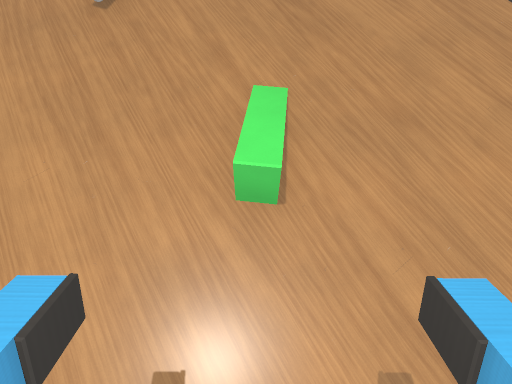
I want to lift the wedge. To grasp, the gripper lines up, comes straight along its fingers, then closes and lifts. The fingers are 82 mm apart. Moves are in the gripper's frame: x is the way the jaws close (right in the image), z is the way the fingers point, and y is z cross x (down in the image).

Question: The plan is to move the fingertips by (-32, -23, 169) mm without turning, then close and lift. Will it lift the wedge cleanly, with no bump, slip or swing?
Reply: No.

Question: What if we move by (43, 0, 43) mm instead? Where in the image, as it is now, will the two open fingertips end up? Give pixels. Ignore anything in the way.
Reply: (258, 221) and (488, 223)

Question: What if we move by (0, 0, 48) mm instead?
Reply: (141, 215) and (364, 217)
